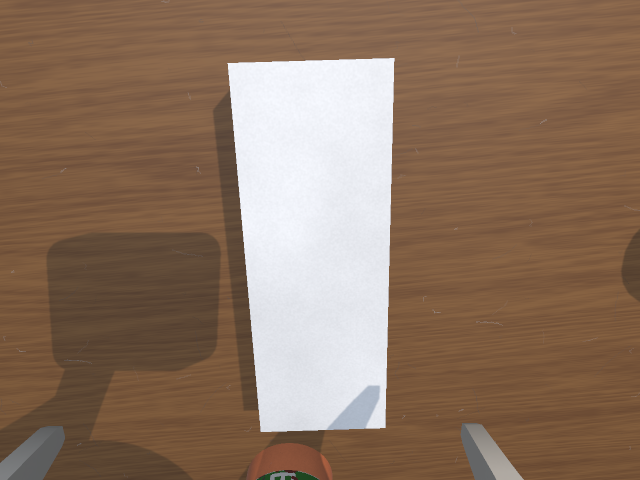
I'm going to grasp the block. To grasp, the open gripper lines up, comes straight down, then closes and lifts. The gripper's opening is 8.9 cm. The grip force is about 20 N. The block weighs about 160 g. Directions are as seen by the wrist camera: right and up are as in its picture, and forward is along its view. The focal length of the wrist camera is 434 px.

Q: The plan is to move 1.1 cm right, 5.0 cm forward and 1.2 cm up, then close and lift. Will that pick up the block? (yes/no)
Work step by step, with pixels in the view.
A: Open fingertips: (184, 332) and (447, 331)
Their height above the table: 2.8 cm
Way in: clear.
The fingers overlap it by 0.5 cm from their tips.
Width at the pads: 4.3 cm
Once gripped, the pads press on it head-on.
Weight: about 160 g
Center of mass: (317, 253), 2.4 cm horizontally from the middle of where it's gripped
The pads can hold that.
Answer: yes

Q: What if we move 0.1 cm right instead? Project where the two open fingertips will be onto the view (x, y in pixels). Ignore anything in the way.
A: (66, 431) and (464, 428)

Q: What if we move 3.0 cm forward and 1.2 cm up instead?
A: (124, 343) and (428, 342)

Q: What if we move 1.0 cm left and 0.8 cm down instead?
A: (20, 465) and (418, 462)

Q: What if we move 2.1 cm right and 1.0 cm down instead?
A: (156, 475) and (553, 471)

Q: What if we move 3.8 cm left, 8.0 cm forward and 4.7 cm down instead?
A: (85, 460) and (304, 458)

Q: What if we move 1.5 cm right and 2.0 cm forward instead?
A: (162, 398) and (491, 396)
